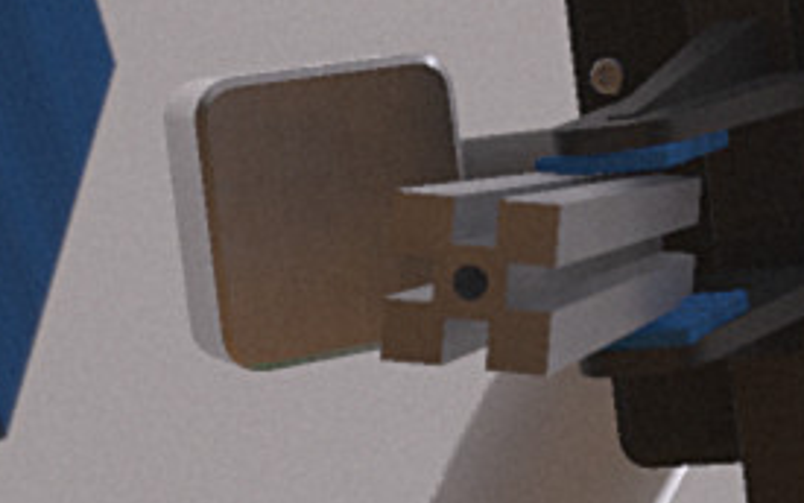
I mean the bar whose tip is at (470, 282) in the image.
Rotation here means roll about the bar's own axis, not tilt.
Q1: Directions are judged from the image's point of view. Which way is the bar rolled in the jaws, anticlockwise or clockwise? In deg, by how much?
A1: 11° clockwise
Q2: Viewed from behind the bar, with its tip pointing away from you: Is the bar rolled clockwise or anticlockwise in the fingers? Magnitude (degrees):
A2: 11° anticlockwise
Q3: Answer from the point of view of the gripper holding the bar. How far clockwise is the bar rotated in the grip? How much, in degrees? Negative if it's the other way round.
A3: -11
